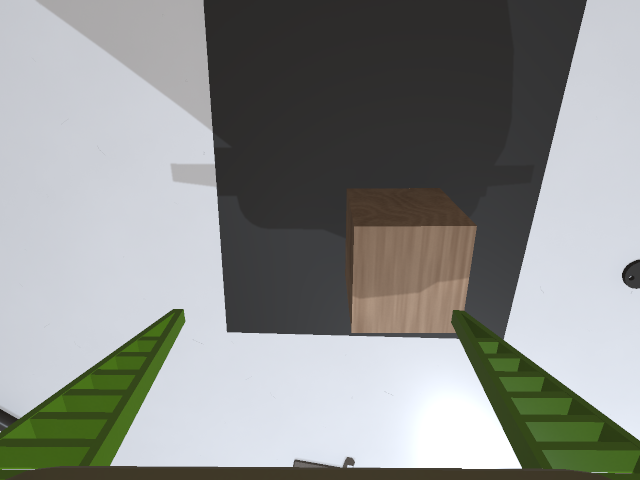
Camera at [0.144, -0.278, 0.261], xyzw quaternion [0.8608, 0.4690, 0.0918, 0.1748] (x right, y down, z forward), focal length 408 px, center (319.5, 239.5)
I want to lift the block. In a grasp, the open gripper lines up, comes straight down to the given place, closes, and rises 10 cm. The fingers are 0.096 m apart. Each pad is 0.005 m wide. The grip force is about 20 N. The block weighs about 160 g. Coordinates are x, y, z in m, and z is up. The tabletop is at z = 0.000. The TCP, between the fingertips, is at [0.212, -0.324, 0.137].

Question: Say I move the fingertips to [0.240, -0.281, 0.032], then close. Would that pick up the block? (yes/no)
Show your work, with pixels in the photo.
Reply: Open fingertips: [325, 218] and [486, 218]
Their height above the table: 0.032 m
Way in: clear.
The fingers overlap it by 0.038 m from their tips.
Width at the pads: 0.060 m
Once gripped, the pads press on it head-on.
Weight: about 160 g
Center of mass: [399, 254], 0.023 m horizontally from the middle of where it's gripped
The pads can hold that.
Answer: yes
